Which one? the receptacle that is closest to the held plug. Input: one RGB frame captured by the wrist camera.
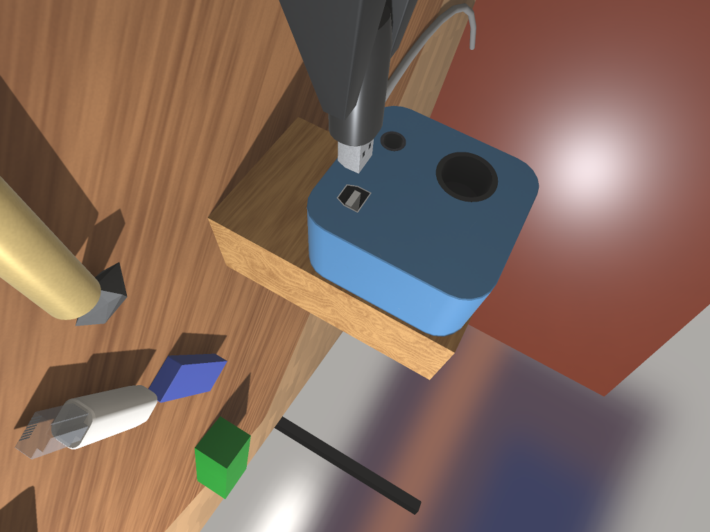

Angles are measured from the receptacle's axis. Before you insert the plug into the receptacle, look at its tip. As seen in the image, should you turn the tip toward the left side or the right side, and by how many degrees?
The left side, 2 degrees
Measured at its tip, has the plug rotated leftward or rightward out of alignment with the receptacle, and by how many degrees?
Rightward, 2°
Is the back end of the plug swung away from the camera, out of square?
Yes
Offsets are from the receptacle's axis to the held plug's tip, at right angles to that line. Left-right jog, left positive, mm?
-0.9 mm
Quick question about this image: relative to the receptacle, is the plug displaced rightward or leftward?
It's displaced leftward.
